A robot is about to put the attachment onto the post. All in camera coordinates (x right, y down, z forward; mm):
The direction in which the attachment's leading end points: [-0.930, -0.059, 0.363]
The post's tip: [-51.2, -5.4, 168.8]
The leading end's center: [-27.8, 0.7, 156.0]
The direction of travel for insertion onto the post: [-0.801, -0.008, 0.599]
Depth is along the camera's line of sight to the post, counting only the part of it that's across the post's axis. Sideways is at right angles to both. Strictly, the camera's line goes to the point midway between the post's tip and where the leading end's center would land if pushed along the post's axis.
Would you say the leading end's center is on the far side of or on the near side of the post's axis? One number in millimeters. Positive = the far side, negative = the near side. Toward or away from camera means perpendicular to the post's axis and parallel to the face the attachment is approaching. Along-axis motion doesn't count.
+4
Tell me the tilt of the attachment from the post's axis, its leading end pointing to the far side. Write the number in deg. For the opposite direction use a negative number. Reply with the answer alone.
-15
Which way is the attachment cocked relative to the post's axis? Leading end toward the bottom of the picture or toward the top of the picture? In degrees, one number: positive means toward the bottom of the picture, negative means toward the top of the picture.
-3
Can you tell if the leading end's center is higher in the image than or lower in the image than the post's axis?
lower
